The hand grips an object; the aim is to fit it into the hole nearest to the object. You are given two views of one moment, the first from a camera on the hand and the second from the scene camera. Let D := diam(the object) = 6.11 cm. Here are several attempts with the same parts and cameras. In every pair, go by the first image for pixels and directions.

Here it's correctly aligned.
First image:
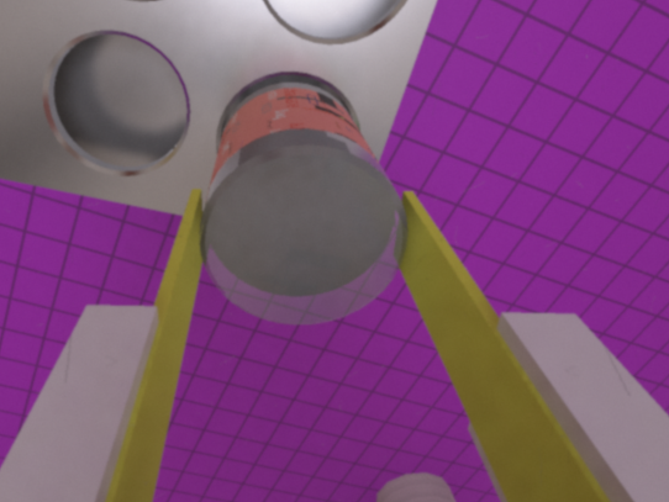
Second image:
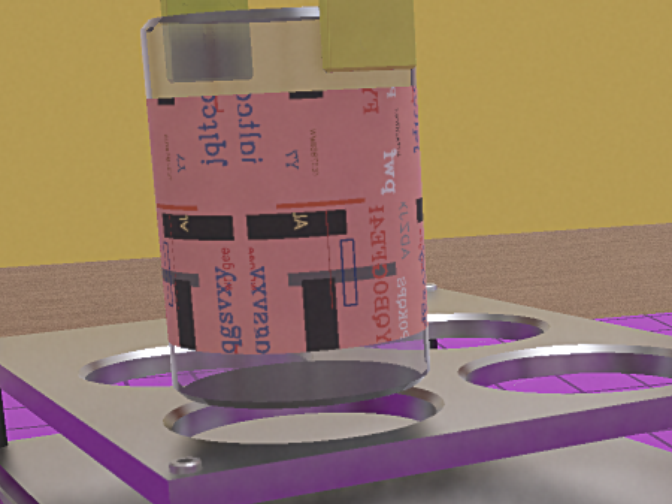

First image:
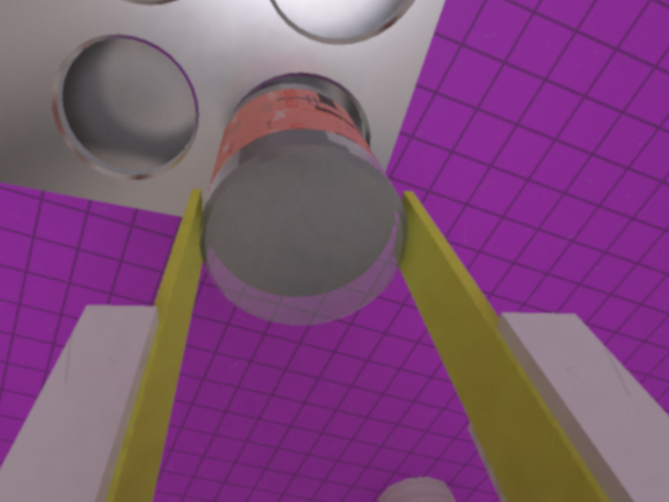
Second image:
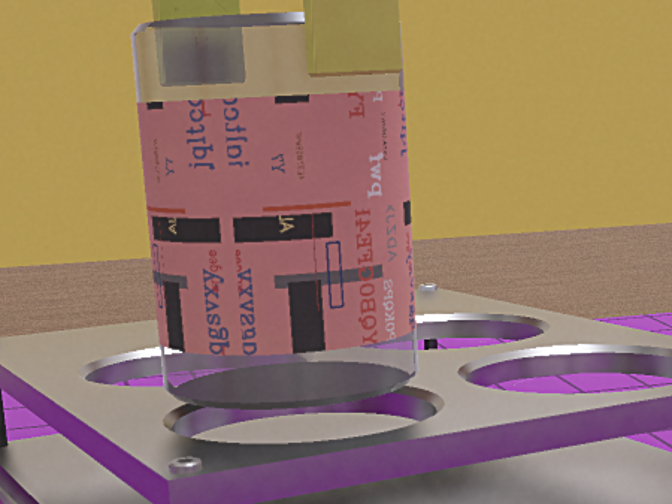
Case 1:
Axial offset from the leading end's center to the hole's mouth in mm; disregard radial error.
6 mm
